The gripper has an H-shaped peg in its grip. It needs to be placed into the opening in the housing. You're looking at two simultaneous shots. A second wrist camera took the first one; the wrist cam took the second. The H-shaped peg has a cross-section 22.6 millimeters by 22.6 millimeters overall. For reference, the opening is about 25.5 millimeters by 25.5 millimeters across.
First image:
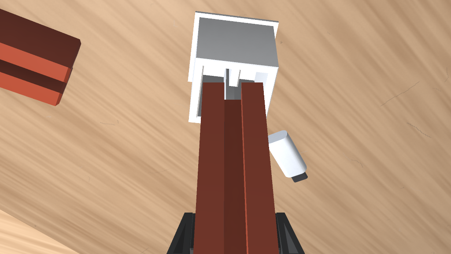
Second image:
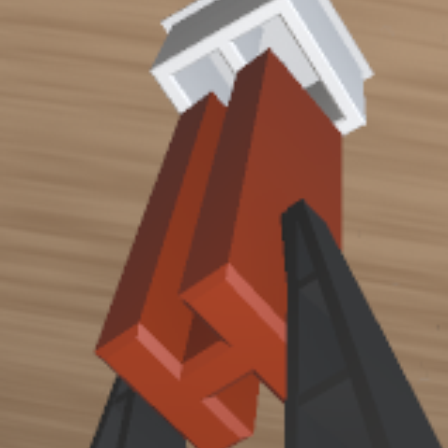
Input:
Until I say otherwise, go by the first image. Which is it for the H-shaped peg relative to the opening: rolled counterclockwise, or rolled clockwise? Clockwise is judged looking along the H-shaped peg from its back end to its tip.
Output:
Counterclockwise
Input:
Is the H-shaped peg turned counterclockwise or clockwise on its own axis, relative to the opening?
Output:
Counterclockwise
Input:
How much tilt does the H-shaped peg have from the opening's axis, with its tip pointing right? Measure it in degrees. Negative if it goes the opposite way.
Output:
0
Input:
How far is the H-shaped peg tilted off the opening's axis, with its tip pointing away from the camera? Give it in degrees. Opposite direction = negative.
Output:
0
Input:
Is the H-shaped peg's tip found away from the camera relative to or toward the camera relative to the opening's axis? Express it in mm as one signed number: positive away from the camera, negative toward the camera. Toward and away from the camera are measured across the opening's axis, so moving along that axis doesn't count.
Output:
-2
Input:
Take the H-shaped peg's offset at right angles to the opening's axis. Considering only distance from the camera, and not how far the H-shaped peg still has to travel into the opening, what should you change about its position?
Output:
Move it farther from the camera
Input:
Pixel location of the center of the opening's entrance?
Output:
[231, 96]
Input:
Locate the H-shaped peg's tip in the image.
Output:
[232, 104]
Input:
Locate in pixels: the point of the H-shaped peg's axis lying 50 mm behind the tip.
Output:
[234, 200]
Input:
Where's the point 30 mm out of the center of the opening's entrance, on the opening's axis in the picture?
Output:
[232, 146]
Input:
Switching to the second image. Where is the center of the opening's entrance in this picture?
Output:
[258, 97]
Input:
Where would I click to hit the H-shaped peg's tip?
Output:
[261, 121]
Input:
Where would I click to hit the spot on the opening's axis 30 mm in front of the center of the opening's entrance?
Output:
[246, 157]
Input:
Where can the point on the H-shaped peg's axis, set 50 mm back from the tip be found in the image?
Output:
[239, 245]
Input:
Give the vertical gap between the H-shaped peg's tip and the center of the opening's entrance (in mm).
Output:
8 mm
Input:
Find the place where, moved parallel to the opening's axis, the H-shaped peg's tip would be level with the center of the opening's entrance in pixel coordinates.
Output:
[264, 106]
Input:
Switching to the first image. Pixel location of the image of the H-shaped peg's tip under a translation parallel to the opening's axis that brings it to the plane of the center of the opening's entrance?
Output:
[232, 91]
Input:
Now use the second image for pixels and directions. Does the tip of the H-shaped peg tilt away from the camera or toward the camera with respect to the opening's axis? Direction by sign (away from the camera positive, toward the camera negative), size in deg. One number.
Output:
0
